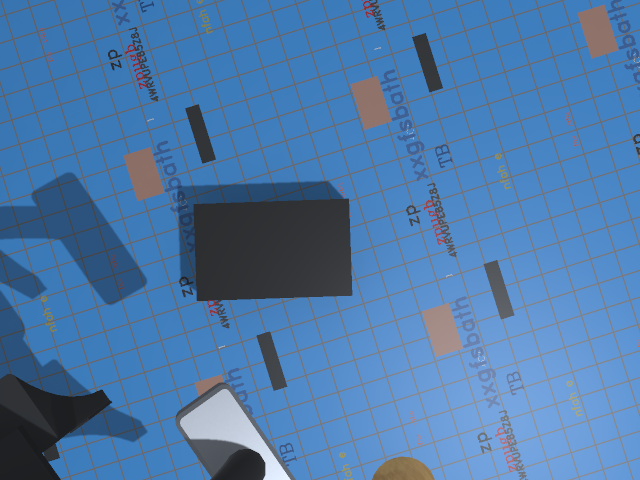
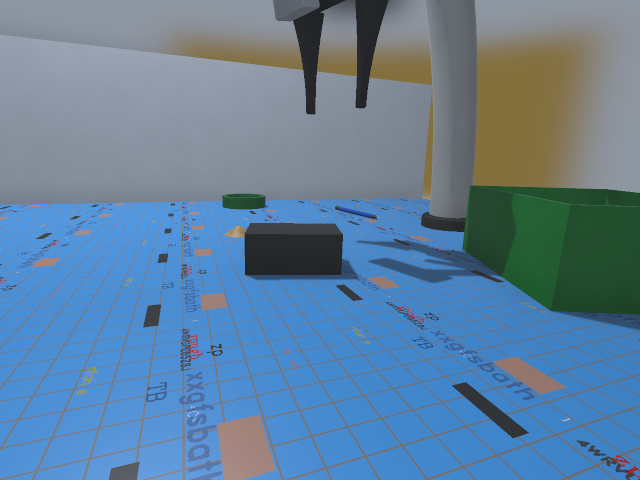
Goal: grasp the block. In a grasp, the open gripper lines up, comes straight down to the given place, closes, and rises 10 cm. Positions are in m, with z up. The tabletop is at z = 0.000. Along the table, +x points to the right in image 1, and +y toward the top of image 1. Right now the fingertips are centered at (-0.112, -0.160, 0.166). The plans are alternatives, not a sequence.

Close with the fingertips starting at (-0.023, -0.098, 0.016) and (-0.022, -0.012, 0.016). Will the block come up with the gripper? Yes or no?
Yes

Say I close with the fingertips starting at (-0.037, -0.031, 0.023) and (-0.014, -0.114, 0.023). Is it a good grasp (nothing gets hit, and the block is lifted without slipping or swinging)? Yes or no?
No

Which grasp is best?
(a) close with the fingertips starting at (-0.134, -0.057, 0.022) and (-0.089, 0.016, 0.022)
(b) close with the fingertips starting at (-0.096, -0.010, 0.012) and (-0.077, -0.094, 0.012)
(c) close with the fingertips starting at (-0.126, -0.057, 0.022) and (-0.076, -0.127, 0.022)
(b)

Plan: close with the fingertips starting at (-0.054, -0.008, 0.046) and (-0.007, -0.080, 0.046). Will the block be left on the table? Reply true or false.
true

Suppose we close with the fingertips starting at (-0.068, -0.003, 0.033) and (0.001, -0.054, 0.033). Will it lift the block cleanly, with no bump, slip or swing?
No

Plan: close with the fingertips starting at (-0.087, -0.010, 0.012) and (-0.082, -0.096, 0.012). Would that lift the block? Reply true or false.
true
